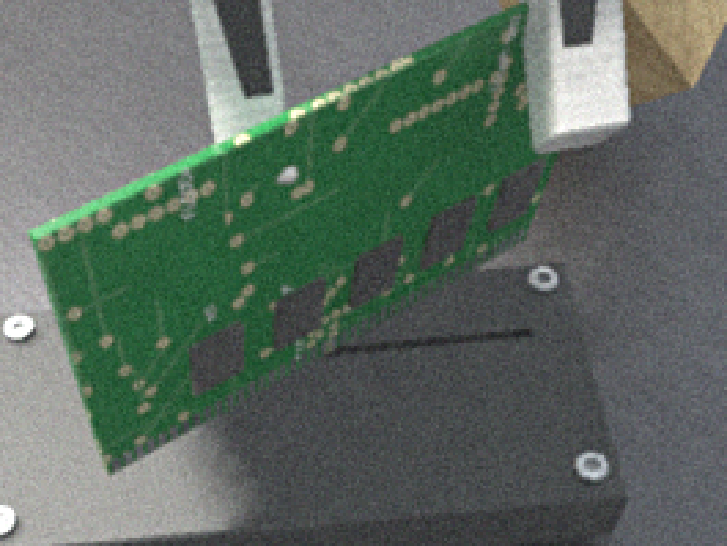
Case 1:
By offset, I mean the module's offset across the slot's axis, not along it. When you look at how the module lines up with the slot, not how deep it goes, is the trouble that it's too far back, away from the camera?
No

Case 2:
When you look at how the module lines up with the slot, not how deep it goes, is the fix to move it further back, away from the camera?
Yes

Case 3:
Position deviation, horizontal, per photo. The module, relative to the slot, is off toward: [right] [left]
Right

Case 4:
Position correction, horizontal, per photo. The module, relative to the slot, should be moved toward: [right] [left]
Left

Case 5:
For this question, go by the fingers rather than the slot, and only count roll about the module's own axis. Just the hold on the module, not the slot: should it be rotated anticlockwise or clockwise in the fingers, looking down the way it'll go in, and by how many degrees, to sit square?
Clockwise, 26°

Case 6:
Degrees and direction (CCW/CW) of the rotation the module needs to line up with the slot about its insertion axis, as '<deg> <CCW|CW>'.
32 CW

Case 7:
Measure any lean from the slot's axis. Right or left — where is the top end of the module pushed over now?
It is pushed over to the right.

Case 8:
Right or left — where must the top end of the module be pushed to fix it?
It must be pushed to the left.

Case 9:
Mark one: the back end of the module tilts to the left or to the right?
right

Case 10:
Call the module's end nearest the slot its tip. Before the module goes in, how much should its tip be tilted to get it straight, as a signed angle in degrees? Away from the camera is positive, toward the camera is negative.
-5°

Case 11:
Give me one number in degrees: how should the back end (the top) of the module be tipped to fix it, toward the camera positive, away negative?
-5°

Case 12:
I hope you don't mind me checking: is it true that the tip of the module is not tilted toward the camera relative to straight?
Yes
